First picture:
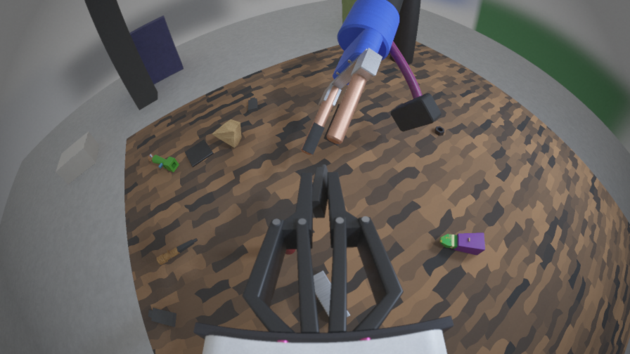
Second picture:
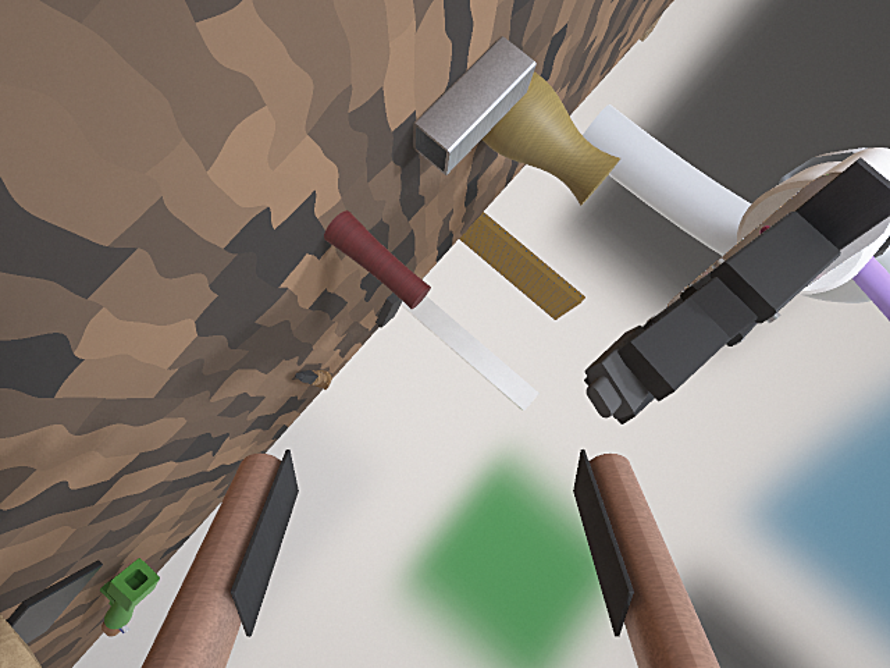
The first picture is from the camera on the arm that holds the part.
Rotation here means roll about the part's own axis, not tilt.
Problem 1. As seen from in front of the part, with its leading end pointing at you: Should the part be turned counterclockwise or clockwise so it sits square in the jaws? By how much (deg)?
Counterclockwise, 13°
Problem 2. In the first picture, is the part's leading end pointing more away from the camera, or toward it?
Away
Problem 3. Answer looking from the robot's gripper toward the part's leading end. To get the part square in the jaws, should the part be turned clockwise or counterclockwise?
Clockwise
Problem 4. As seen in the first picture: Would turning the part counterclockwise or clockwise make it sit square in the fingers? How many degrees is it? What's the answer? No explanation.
Clockwise, 13°
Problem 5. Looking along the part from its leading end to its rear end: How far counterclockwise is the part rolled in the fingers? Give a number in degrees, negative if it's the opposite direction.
-13
